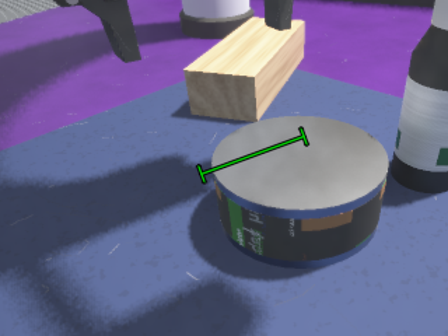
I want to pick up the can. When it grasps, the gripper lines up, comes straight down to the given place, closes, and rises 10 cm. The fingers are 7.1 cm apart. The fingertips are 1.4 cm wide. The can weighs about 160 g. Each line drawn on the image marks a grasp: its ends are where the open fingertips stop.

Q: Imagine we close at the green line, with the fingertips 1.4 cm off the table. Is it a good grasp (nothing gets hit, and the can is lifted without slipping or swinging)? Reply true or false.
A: false
